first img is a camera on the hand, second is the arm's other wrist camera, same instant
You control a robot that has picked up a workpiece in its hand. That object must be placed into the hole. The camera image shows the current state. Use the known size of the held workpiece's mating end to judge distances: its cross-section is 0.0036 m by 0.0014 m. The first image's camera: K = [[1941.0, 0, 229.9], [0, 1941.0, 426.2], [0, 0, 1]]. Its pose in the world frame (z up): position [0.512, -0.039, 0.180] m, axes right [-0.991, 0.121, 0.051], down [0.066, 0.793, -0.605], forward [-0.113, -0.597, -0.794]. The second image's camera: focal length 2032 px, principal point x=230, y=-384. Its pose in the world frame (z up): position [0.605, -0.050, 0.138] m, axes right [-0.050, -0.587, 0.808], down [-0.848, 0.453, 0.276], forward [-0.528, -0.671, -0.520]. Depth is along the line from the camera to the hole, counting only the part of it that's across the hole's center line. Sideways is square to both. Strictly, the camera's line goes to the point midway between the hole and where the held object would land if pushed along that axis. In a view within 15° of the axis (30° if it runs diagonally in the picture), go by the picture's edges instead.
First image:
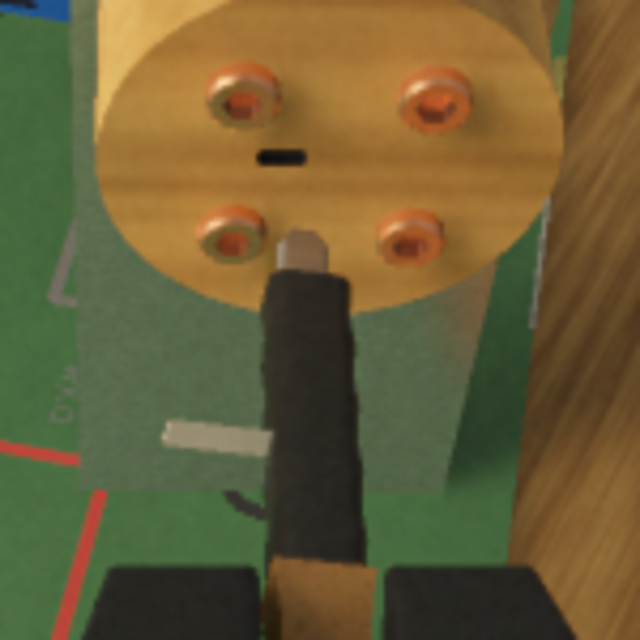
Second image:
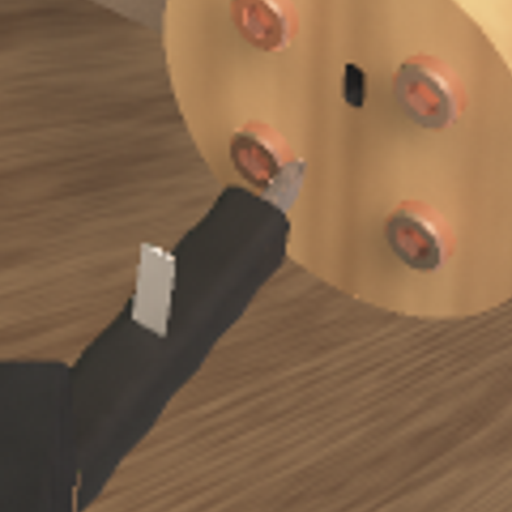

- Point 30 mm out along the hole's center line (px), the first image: x=299, y=468
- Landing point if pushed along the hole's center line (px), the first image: x=297, y=146
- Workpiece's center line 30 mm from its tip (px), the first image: x=315, y=545
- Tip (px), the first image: x=303, y=233
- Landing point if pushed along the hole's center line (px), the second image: x=366, y=103
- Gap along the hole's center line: 9.2 mm
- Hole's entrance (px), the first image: x=281, y=157
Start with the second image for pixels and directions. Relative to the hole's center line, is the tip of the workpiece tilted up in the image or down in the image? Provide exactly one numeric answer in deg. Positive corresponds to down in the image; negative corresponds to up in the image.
-4
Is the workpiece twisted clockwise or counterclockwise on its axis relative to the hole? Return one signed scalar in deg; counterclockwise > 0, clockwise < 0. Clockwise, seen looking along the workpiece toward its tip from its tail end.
-7
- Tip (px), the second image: x=300, y=170
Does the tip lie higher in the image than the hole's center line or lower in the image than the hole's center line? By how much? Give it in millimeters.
Lower, 1.6 mm
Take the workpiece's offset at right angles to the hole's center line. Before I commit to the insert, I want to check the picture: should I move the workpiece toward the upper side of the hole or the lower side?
Move it toward the upper side in the picture.
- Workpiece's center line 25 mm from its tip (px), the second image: x=115, y=391
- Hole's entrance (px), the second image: x=354, y=85
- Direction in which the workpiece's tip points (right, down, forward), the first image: [0.00, -0.74, 0.68]
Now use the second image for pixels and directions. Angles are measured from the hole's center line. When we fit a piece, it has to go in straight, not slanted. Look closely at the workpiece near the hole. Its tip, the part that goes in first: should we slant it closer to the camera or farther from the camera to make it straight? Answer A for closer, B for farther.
A
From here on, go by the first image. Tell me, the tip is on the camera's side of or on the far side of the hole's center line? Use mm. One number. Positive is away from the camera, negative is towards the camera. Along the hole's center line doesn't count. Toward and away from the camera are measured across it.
-1.1
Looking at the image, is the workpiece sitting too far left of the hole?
No
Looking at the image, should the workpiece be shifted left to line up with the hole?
Yes
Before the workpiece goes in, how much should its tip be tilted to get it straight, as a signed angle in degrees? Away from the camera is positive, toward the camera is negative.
-6°
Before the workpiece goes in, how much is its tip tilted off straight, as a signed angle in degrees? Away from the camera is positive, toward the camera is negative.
+6°
